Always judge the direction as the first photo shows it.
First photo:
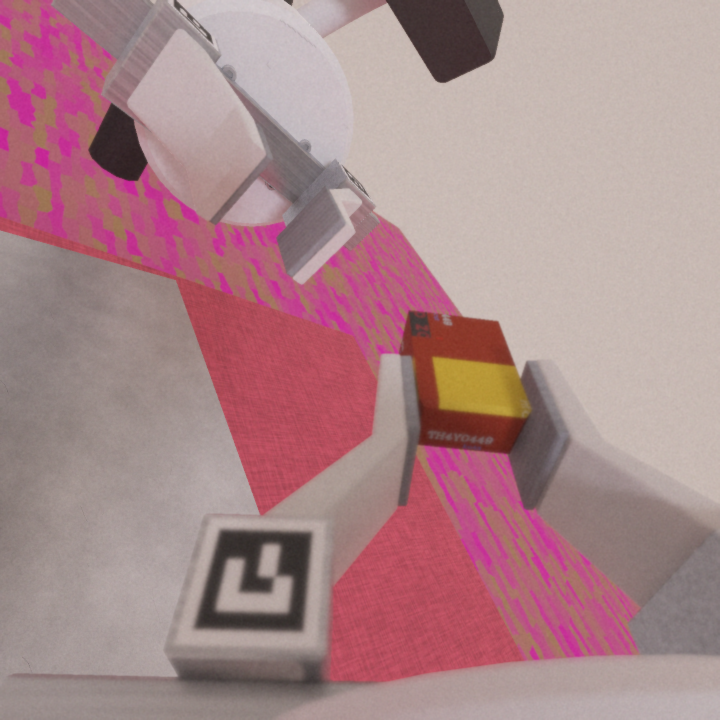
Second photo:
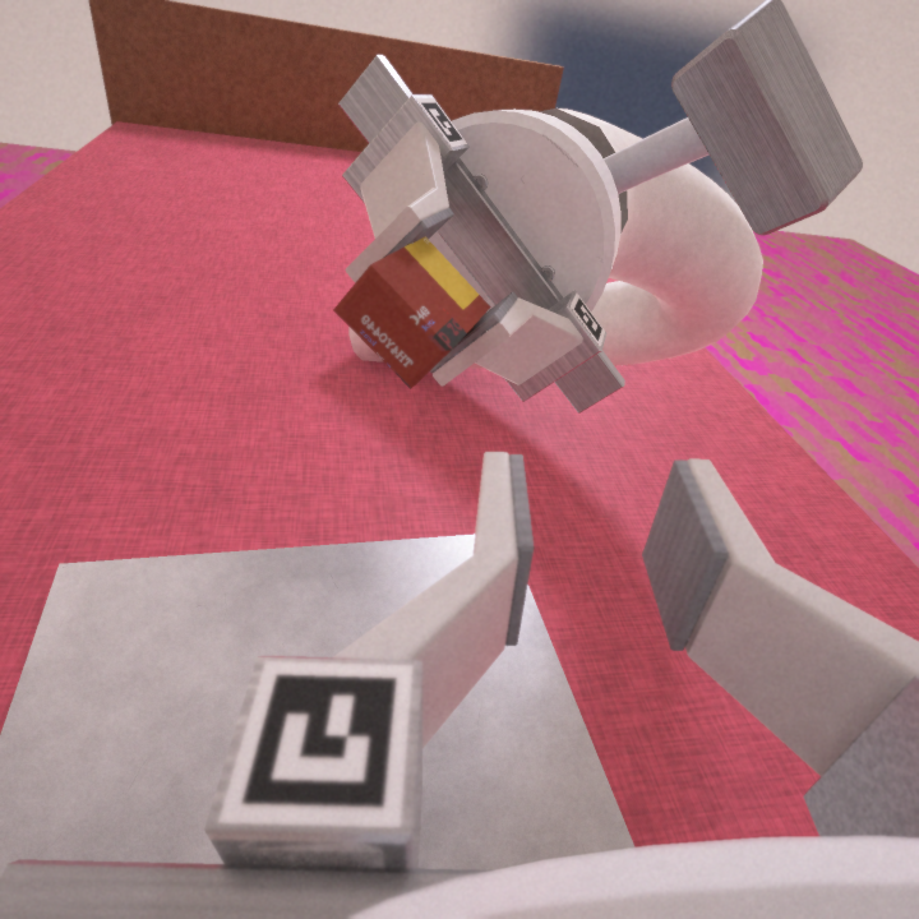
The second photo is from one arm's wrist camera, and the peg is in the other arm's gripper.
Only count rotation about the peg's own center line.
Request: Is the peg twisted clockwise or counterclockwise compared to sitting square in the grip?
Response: Clockwise

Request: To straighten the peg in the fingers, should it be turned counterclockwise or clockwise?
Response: Counterclockwise
